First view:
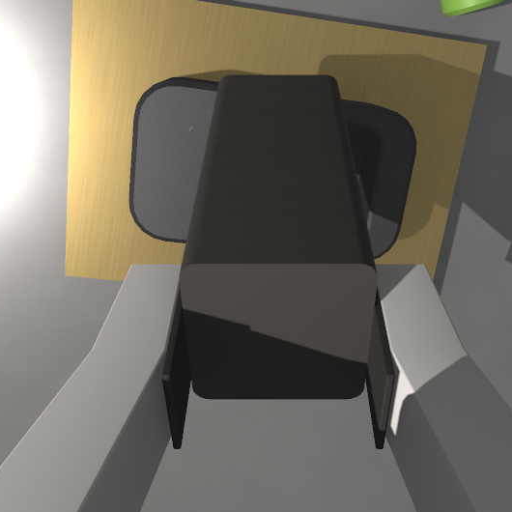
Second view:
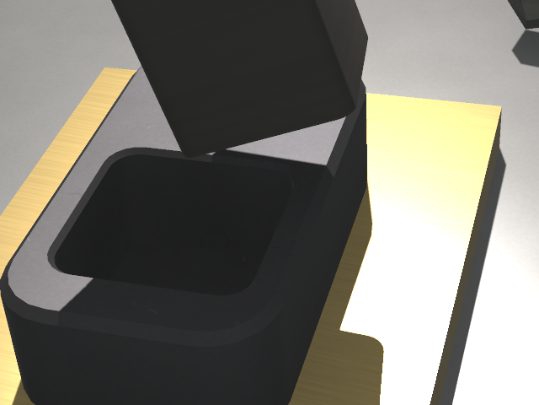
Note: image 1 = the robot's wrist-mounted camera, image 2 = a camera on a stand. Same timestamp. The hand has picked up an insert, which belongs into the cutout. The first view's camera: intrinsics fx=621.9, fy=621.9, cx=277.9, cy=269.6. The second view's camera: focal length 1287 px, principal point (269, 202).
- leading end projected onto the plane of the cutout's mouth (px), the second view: (283, 171)
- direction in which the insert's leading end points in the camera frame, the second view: [0.35, 0.81, 0.47]
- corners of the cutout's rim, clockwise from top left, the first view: (269, 114), (385, 130), (364, 241), (254, 229)
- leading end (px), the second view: (278, 93)
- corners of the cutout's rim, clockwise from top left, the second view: (118, 147), (299, 168), (245, 295), (43, 266)
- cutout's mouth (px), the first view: (318, 180)
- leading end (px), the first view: (278, 131)
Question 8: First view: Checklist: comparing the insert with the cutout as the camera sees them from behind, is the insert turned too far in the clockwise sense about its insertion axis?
No
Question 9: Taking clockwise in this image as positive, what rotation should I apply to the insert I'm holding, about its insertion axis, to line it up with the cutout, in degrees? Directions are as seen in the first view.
+8.6°
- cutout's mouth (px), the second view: (176, 215)
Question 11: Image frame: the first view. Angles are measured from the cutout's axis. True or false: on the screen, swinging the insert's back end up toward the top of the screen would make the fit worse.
False
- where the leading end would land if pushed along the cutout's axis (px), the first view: (273, 124)
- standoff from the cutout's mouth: 16.8 mm
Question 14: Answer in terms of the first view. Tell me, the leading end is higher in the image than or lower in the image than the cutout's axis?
higher
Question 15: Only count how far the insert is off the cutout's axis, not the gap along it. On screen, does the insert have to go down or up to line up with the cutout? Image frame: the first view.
Down
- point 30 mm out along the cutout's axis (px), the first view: (334, 202)
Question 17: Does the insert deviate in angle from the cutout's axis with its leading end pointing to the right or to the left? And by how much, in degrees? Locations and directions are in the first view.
4.2° right
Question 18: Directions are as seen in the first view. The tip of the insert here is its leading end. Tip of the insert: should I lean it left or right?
Left.
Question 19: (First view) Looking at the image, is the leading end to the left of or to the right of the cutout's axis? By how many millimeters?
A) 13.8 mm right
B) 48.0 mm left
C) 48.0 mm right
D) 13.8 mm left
D
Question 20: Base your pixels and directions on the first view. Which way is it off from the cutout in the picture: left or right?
Left
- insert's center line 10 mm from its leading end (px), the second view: (257, 43)
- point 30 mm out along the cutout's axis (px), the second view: (157, 68)
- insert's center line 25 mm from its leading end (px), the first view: (278, 175)
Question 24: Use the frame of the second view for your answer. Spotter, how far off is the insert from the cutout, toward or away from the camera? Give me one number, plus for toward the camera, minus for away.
-9.8 mm
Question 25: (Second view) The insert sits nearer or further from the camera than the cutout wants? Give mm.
Further, 9.8 mm.
